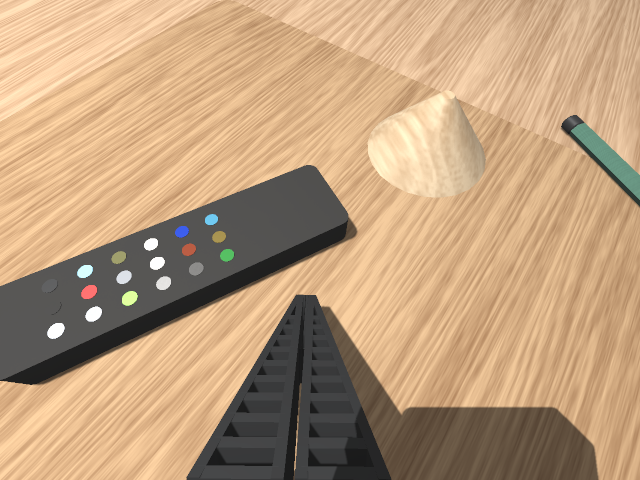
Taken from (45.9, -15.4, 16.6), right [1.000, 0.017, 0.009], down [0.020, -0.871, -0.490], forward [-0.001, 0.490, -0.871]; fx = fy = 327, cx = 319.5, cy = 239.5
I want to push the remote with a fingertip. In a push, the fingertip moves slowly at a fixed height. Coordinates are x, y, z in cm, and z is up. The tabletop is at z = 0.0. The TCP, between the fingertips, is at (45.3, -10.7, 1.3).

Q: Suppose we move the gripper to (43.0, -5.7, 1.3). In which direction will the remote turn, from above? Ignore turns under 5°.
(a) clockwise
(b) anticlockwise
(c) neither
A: b

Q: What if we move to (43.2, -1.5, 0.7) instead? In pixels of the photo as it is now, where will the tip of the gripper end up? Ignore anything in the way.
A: (279, 170)

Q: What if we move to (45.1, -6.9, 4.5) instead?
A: (303, 206)

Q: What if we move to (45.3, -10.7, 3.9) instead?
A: (304, 290)

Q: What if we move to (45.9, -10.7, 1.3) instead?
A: (319, 310)

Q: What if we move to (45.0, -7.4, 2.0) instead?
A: (302, 244)

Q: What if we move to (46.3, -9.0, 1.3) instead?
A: (328, 277)
